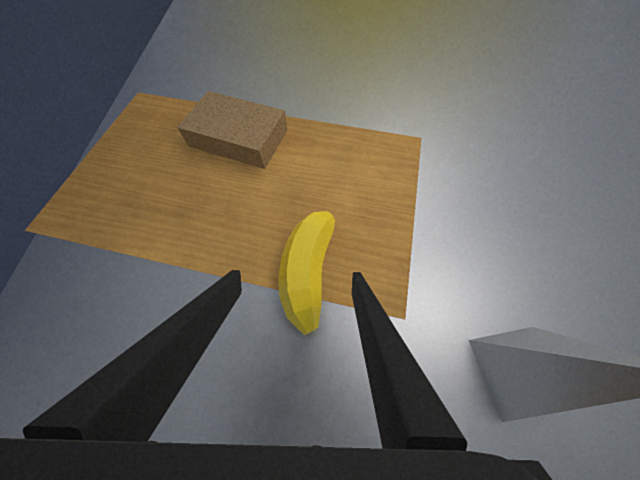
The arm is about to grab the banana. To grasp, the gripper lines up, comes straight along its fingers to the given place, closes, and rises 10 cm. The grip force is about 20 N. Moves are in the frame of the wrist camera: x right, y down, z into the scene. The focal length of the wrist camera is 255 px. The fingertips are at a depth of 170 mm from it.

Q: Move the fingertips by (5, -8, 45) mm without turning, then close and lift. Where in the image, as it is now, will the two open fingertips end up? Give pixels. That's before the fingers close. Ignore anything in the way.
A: (264, 262) and (351, 264)

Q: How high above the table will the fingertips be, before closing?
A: 17 mm

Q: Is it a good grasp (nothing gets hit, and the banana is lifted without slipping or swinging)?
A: Yes.

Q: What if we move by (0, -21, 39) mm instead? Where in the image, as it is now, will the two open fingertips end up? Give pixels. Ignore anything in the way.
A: (255, 248) and (346, 249)

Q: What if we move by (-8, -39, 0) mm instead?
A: (229, 222) and (340, 224)
